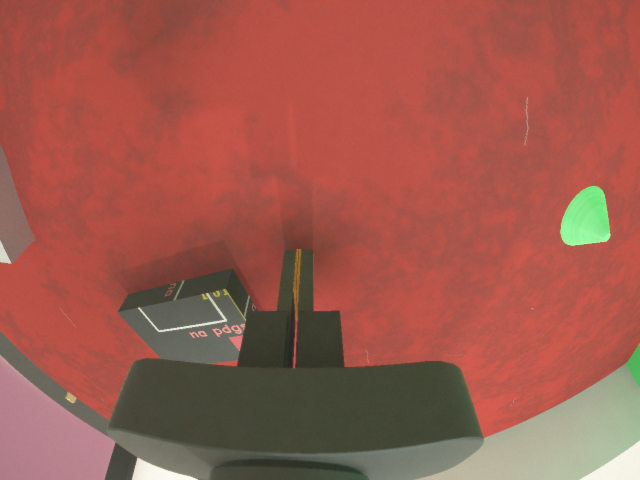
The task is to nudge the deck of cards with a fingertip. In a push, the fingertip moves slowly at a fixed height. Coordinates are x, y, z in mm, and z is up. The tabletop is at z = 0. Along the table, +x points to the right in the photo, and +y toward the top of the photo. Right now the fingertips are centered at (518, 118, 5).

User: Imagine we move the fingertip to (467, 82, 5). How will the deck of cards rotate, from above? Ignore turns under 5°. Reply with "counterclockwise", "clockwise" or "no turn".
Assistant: no turn
